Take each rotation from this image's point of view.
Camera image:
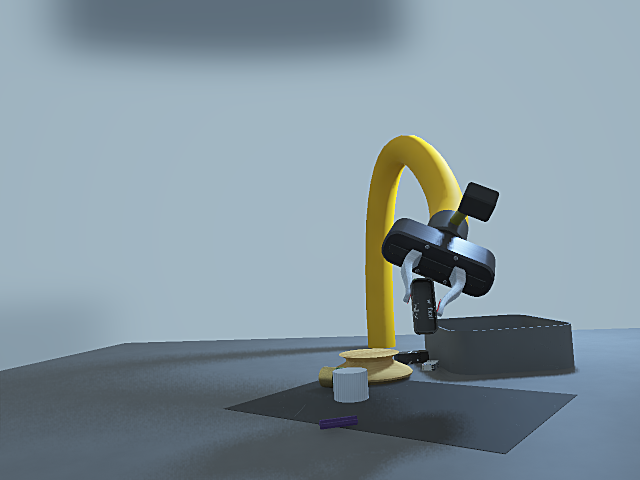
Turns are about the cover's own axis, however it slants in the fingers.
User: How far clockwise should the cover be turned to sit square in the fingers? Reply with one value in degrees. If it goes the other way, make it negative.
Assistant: 26.5

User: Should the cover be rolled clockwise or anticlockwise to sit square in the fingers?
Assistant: clockwise
